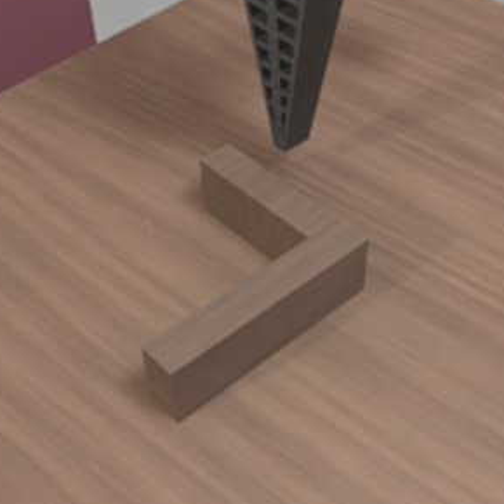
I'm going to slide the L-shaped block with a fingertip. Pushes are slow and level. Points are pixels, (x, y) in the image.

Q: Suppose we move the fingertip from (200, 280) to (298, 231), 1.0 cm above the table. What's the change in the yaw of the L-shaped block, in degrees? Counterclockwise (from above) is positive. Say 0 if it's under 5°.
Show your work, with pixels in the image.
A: In the image, it goes mostly right.
The center of mass is at (264, 270). Projected to the push's height, it's at (265, 278).
The push's line passes above the center of mass.
Pushing right, above the center of mass, turns it clockwise.
Answer: -8
